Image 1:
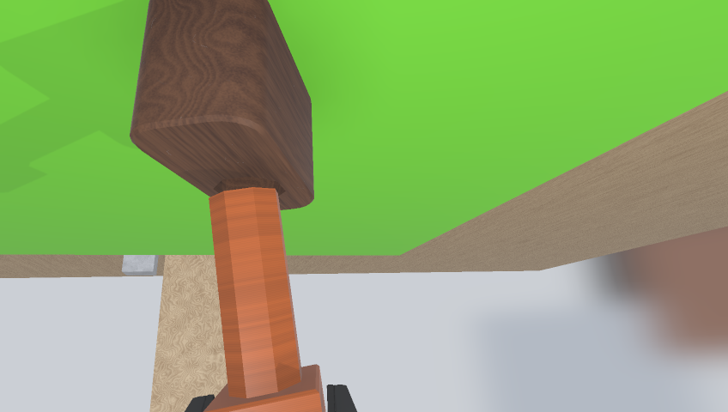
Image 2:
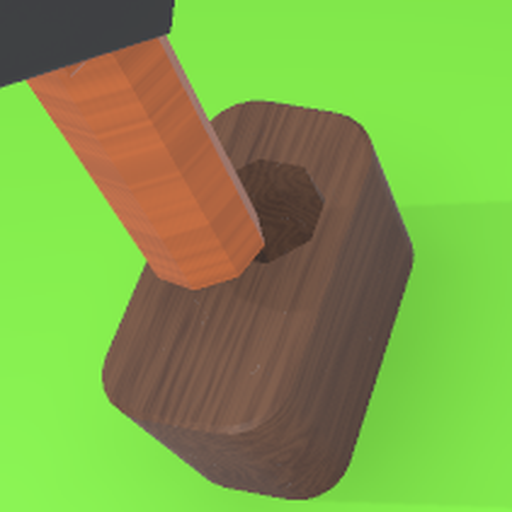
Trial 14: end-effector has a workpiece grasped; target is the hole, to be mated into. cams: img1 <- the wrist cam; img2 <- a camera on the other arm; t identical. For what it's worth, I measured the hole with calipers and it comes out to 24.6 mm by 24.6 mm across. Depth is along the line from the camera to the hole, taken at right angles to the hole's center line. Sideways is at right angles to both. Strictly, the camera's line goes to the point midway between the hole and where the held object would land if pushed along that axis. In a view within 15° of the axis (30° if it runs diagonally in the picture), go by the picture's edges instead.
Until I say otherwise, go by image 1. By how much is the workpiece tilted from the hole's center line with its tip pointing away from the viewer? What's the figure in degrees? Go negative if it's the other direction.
-8

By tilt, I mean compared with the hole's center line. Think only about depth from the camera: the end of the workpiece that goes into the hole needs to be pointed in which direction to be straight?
Away from the camera

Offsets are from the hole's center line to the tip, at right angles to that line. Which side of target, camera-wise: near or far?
Near.

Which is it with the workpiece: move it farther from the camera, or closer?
Move it farther from the camera, 14.6 mm.

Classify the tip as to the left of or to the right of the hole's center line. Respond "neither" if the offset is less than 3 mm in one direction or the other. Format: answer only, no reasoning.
neither

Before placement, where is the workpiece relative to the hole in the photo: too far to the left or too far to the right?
It's too far to the left.

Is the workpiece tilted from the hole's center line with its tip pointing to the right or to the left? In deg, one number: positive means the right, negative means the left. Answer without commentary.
-8

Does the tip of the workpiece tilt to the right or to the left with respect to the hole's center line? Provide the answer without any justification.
Left
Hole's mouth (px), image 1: [250, 190]
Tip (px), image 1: [244, 195]
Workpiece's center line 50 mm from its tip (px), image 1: [263, 349]
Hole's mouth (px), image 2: [263, 210]
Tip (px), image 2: [208, 245]
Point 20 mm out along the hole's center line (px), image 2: [229, 156]
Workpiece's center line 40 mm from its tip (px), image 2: [119, 93]
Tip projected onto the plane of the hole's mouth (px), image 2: [222, 263]
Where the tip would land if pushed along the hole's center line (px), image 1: [245, 174]
